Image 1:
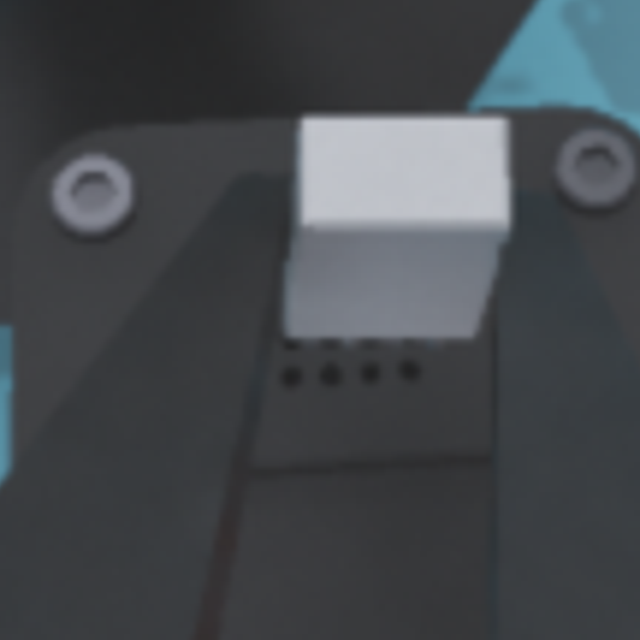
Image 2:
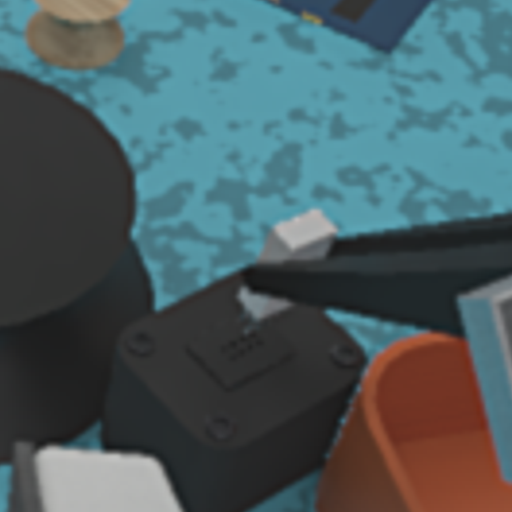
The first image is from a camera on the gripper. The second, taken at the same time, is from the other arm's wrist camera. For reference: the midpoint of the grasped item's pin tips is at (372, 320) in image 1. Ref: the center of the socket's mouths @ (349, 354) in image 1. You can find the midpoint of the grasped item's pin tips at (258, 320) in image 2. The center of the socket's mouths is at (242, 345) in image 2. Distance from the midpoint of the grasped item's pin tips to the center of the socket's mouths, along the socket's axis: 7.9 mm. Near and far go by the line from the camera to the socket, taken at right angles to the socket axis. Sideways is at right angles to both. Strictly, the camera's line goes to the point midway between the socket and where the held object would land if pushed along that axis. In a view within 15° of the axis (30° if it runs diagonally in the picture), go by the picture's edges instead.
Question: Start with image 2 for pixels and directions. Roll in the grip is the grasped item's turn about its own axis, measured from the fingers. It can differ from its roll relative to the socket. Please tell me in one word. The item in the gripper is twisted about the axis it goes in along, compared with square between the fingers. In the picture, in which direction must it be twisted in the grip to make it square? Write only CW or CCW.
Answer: CW

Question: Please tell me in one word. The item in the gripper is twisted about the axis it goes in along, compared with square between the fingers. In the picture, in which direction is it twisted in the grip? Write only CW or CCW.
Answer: CCW

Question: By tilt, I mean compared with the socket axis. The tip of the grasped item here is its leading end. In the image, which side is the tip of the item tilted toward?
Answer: Left

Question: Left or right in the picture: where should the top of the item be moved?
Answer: Left

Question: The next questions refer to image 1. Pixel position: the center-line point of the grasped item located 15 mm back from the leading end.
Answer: (388, 247)

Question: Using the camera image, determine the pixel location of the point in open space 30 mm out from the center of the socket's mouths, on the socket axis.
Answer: (349, 161)

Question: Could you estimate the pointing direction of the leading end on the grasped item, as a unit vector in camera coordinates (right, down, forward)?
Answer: [-0.07, 0.50, 0.87]

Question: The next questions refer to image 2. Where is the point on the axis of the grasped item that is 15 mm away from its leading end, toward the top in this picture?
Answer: (282, 274)

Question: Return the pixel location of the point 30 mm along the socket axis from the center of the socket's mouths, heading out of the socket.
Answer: (273, 245)

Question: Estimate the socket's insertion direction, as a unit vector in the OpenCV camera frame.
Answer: [-0.03, 0.64, 0.77]

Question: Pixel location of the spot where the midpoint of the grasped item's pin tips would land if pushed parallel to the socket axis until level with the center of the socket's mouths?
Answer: (250, 345)

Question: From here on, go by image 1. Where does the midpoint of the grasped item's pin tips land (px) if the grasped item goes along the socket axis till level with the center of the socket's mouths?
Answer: (372, 366)
